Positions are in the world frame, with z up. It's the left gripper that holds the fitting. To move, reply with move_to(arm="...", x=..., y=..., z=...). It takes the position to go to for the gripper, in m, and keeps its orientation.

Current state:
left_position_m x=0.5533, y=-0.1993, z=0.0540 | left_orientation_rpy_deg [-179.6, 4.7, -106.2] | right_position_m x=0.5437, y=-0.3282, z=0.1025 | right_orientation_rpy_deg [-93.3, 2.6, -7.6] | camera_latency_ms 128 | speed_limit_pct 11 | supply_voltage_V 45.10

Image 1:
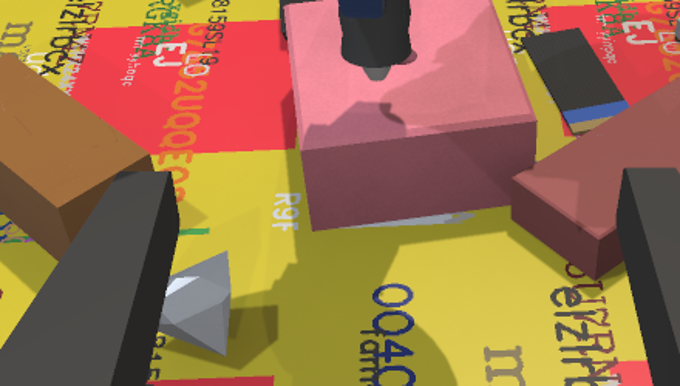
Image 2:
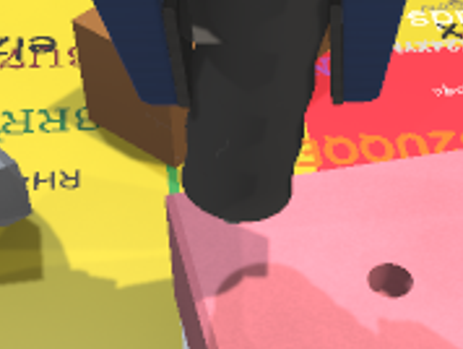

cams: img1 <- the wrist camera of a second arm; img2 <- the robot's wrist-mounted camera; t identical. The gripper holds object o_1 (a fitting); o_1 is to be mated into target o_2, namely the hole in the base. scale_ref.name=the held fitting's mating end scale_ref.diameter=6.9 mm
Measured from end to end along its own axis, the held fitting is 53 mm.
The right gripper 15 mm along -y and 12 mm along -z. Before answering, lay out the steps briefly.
Now at x=0.5437, y=-0.3282, z=0.1025
Move by x=0.0000, y=-0.0150, z=-0.0120
x: 0.5437 + 0.0000 = 0.5437
y: -0.3282 - 0.0150 = -0.3432
z: 0.1025 - 0.0120 = 0.0905
Final answer: move_to(arm="right", x=0.5437, y=-0.3432, z=0.0905)
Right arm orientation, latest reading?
[-93.3, 2.6, -7.6]
